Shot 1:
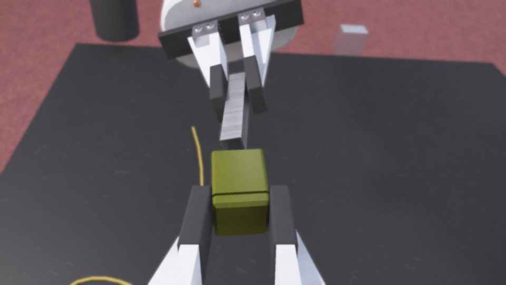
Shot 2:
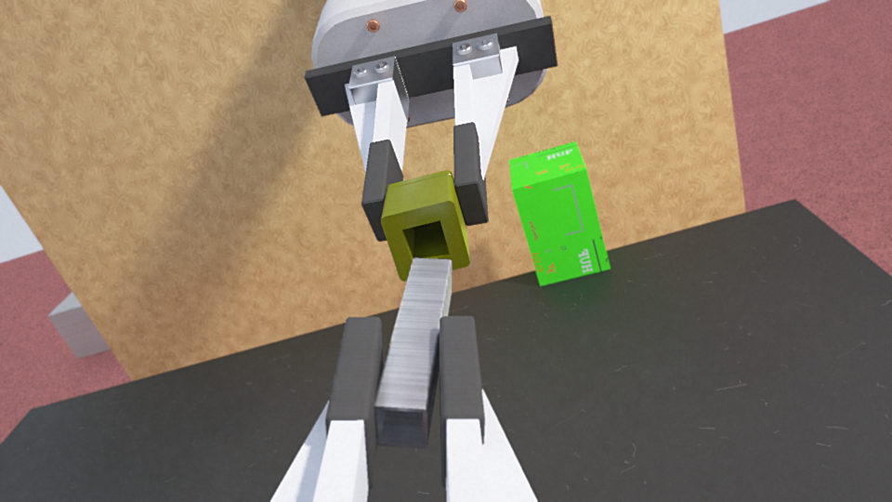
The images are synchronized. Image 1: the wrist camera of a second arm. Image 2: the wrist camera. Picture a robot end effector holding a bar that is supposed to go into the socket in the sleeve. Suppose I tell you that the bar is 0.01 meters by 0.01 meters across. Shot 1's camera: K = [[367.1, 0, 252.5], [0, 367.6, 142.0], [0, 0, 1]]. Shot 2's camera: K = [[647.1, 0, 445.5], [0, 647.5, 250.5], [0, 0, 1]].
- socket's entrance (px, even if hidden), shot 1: [237, 167]
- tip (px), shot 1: [233, 146]
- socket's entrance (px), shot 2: [426, 242]
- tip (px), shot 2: [432, 275]
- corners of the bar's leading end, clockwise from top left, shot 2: [412, 257], [451, 259], [451, 293], [413, 291]
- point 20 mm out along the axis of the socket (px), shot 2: [425, 276]
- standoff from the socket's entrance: 15.0 mm
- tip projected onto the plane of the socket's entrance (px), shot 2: [432, 250]
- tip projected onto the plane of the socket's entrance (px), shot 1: [235, 171]
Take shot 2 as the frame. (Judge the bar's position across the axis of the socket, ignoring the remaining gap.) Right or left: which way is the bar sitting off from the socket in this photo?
right
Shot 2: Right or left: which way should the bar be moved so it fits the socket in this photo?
left
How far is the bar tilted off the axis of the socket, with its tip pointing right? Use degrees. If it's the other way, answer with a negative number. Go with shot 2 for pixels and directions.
6.1
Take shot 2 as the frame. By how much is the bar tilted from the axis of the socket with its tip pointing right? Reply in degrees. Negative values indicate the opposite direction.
6.1
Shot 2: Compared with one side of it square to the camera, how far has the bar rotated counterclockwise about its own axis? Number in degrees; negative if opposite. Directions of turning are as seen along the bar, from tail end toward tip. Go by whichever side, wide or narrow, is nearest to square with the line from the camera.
10.5
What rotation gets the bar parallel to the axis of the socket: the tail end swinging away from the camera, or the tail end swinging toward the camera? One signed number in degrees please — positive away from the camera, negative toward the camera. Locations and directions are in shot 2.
-3.5
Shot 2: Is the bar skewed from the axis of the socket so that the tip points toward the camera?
yes
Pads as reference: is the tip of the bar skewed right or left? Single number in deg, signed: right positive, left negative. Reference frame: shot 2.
6.5
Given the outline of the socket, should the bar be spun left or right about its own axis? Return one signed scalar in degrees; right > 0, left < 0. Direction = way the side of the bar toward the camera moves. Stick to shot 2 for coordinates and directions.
-14.8
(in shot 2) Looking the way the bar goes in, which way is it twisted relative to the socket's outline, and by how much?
Clockwise, 14.8°
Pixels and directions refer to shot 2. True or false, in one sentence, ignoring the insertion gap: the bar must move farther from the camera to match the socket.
False, it must not move farther from the camera.
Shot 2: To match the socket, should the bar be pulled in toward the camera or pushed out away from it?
Pulled in
